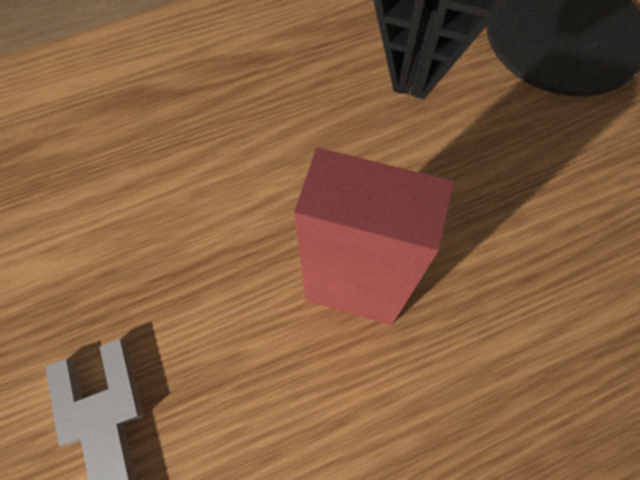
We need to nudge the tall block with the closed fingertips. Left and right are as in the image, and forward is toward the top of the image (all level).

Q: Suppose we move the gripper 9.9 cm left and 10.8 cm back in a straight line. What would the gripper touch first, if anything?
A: The tall block
